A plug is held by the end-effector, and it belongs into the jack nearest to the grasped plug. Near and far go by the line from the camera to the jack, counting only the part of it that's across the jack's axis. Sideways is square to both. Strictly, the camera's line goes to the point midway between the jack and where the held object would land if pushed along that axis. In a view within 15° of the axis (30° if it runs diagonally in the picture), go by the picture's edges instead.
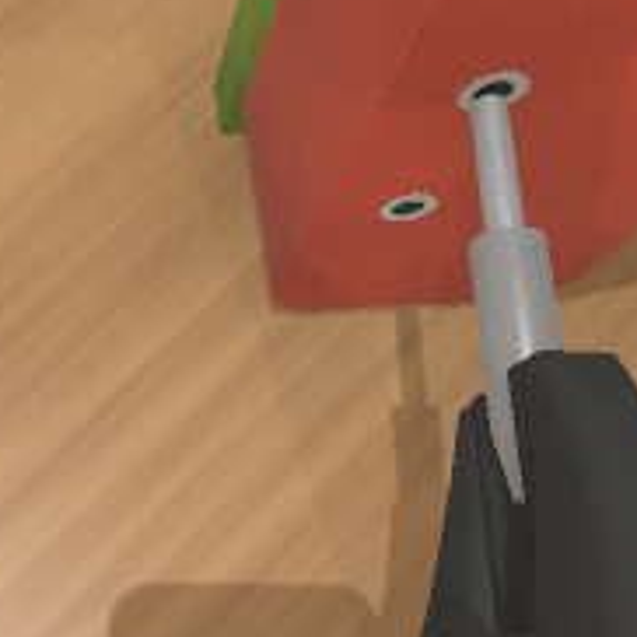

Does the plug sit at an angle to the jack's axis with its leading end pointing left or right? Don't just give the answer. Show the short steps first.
Leading end at [487, 101]
30 mm back along its center line: [521, 348]
If it were straight, that would be at [547, 350]
The difference has a component of 25.1 px left
At about 10.71 px/mm, that's 25.1 / 10.71 = 2.3 mm
Its tail end leans asin(2.3 / 30) = 4° that way, so its leading end points right
So: right

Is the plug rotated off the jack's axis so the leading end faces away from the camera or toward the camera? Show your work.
If it were straight, the plug would be seen about 61° from end-on
It's seen about 57° from end-on
Its tail end leans 61 - 57 = 4° toward the camera, so its leading end points away from the camera
So: away

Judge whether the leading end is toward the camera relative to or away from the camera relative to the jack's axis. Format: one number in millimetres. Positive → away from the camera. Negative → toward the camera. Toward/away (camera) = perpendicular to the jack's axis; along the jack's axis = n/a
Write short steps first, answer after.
Leading end at [487, 101], jack at [493, 92]
Gap along the axis ≈ 1.2 mm
Pushed straight in, it lands at [485, 92]
Its miss has a component of 2.3 px toward the camera
Scale that way ≈ 4.35 px/mm
Offset = 2.3 / 4.35 = 0.5 mm
So: -0.5

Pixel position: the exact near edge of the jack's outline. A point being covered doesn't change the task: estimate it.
[490, 82]

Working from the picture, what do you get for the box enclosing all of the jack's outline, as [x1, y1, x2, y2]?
[472, 80, 514, 103]

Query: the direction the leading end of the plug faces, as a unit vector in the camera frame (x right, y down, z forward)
[0.04, -0.93, 0.37]

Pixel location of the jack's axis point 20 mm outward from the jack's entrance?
[532, 251]

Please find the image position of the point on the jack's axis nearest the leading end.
[495, 101]

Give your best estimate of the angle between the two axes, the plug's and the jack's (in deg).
6

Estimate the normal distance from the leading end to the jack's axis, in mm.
1.0
